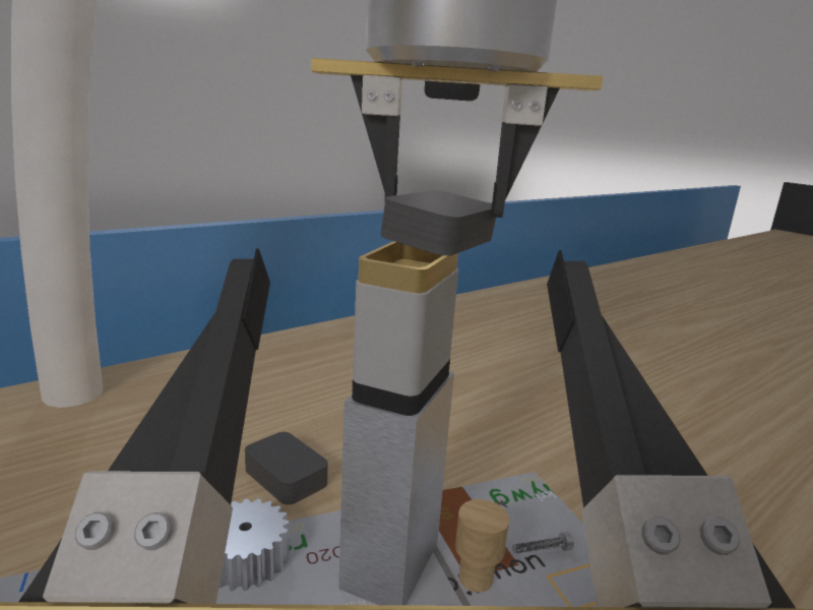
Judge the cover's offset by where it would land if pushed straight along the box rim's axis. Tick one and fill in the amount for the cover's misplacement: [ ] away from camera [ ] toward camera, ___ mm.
Away from camera, 9.0 mm
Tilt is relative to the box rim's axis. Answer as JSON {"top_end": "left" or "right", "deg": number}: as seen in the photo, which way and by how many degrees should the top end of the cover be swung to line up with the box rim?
{"top_end": "left", "deg": 6}
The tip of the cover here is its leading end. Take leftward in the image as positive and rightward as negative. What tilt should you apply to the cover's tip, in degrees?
-6°
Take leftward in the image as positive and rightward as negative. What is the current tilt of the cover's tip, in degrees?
6°
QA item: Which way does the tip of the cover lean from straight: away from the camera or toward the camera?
The tip leans 2° away from the camera.
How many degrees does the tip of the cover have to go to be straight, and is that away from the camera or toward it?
2°, toward the camera
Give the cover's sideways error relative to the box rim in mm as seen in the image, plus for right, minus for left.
+13.1 mm
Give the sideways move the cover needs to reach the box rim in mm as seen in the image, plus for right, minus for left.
-13.1 mm
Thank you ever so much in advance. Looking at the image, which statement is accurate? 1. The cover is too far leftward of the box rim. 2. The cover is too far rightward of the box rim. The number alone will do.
2
